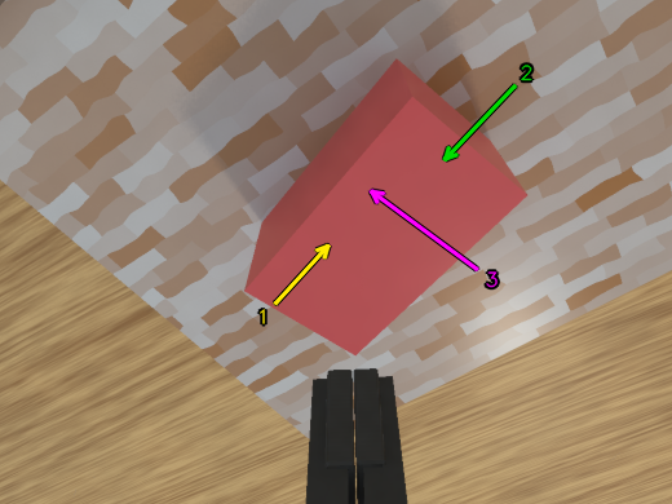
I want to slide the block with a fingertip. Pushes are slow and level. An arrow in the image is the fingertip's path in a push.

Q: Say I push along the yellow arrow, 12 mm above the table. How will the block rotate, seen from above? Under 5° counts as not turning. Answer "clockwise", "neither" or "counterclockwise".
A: neither
